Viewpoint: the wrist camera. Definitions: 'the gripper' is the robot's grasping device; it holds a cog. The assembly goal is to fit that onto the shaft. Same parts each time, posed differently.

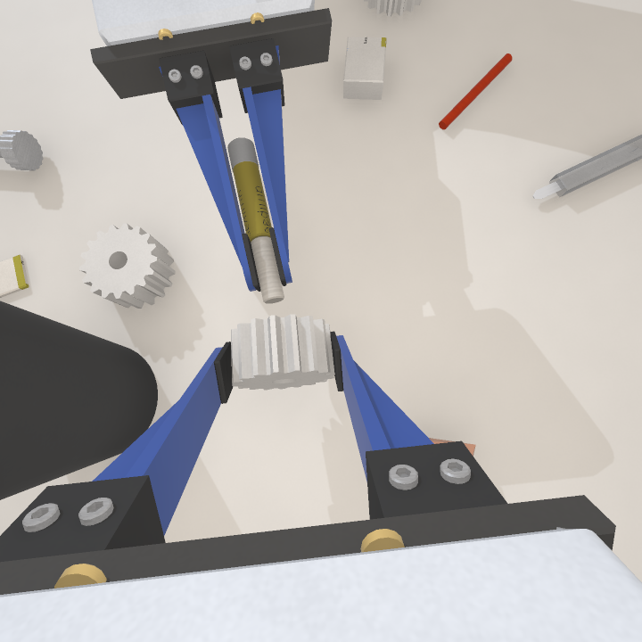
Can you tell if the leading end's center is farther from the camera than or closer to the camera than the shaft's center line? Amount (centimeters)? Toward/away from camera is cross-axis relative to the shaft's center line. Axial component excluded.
0.18 cm closer
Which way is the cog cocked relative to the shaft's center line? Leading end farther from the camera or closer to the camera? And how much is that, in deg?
8° farther
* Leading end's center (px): (280, 331)
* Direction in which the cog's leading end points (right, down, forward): [-0.10, -0.94, 0.31]

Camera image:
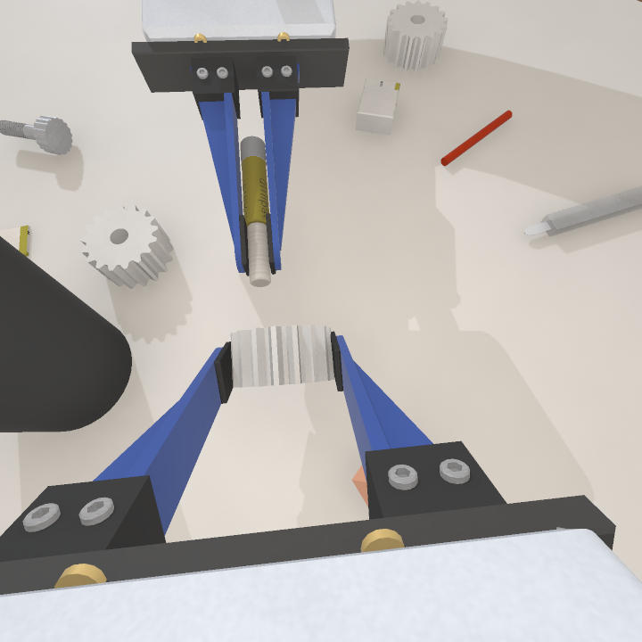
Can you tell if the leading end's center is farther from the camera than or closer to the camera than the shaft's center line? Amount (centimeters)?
0.22 cm closer
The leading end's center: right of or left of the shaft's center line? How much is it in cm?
0.66 cm right
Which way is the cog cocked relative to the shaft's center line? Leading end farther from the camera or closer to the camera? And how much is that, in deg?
11° closer
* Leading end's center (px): (281, 331)
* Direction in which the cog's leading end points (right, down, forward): [-0.07, -0.99, 0.13]

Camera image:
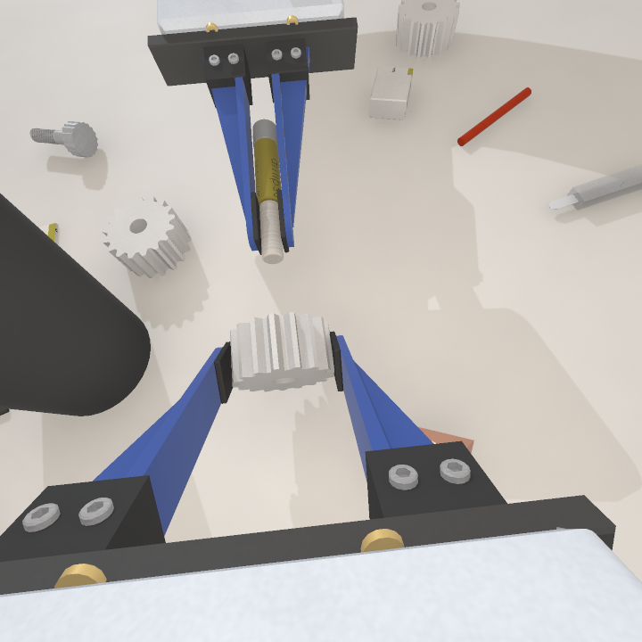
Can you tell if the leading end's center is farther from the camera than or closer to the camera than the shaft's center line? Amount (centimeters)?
0.58 cm farther
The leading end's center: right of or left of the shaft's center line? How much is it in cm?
0.09 cm right
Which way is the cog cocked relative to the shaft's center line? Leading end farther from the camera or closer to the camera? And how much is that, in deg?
0°
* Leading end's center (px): (279, 331)
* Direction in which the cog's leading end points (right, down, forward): [-0.13, -0.93, 0.35]

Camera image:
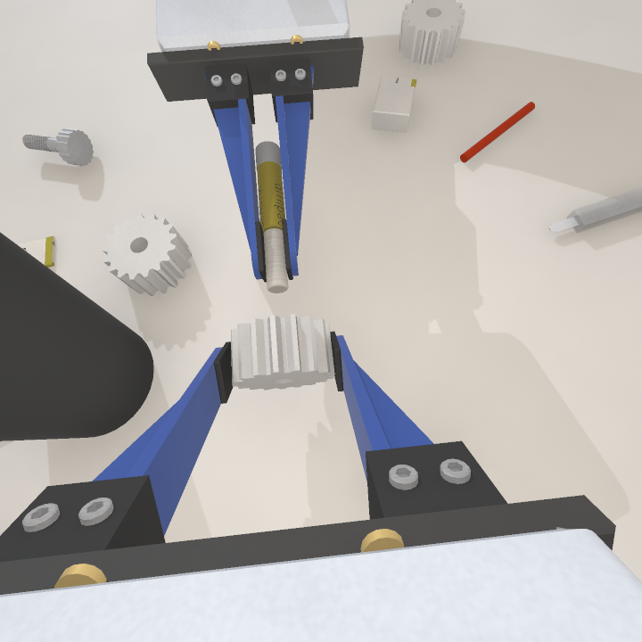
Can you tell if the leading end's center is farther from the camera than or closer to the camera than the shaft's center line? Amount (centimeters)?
0.00 cm
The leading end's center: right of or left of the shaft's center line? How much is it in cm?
0.00 cm
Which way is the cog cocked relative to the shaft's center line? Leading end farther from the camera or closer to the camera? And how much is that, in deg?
0°
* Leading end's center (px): (280, 331)
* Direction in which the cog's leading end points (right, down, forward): [-0.10, -0.94, 0.31]

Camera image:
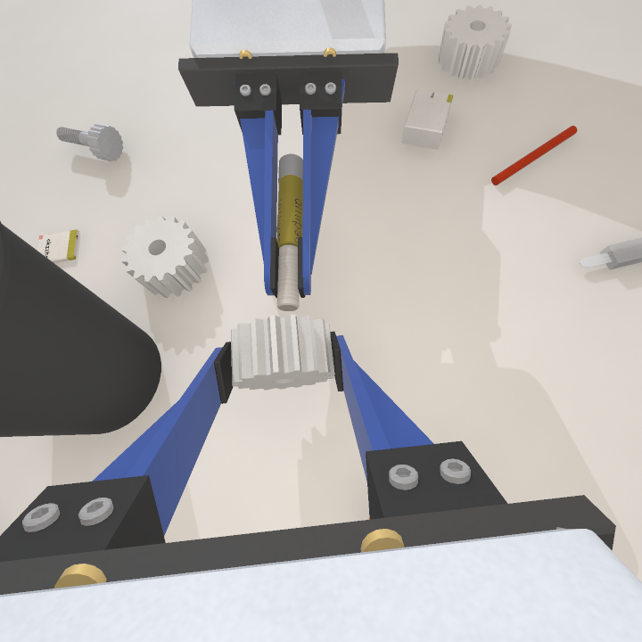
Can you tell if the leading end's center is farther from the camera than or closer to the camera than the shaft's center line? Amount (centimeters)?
0.03 cm farther
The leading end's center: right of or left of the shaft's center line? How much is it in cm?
0.25 cm left
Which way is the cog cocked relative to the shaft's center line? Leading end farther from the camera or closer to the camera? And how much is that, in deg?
1° farther
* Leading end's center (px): (280, 331)
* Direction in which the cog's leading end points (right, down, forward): [-0.10, -0.94, 0.31]

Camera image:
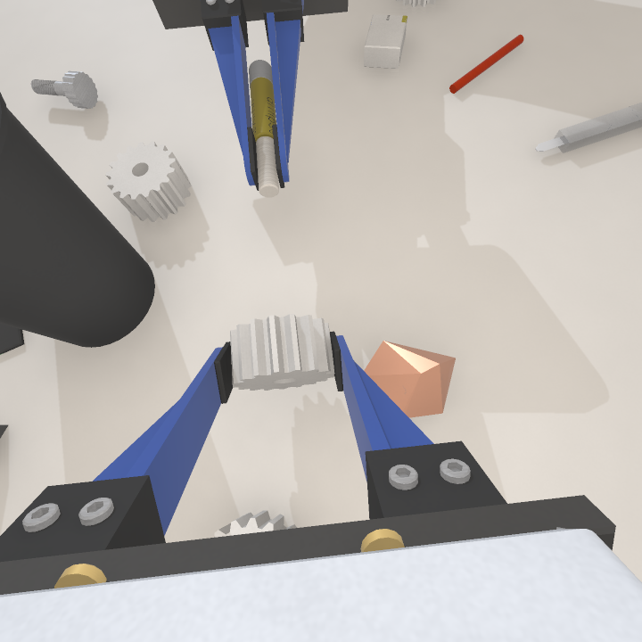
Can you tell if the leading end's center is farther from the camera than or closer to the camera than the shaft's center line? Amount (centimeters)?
0.54 cm farther
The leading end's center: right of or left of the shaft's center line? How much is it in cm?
0.04 cm right
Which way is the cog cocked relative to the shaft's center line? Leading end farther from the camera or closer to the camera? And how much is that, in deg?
0°
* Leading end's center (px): (280, 331)
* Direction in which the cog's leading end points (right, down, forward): [-0.13, -0.94, 0.31]

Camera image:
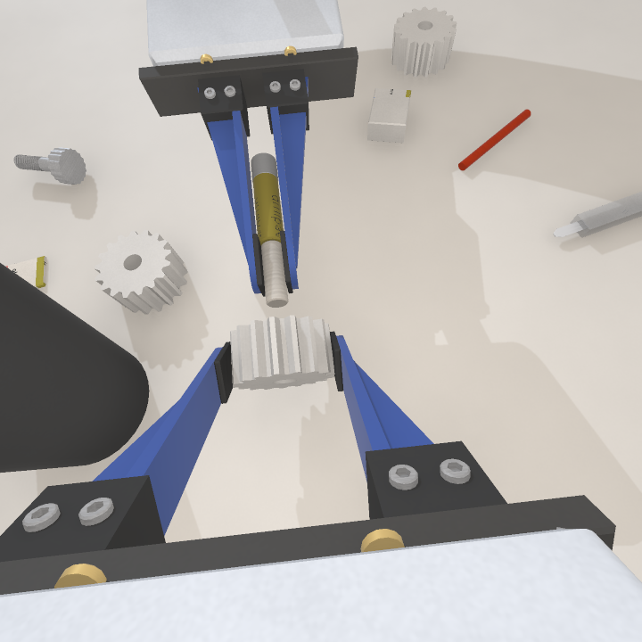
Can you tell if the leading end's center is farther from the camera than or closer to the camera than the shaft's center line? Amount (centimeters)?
0.42 cm farther
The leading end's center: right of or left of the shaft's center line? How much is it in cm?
0.00 cm
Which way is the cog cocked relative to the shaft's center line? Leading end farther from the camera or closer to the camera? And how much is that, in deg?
4° closer
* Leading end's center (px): (280, 331)
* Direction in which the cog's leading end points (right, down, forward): [-0.12, -0.95, 0.29]

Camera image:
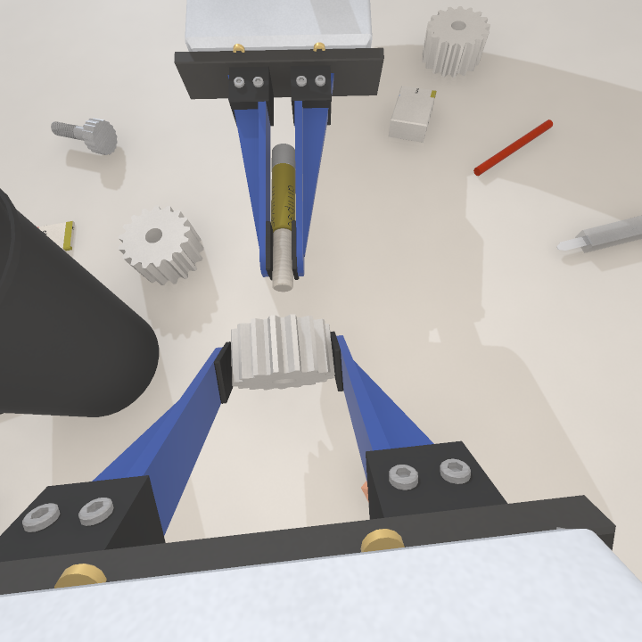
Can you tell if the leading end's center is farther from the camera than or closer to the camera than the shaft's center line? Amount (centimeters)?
0.38 cm closer
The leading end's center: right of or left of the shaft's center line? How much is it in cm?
0.06 cm left
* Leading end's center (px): (280, 331)
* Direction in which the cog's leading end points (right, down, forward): [-0.10, -0.94, 0.31]
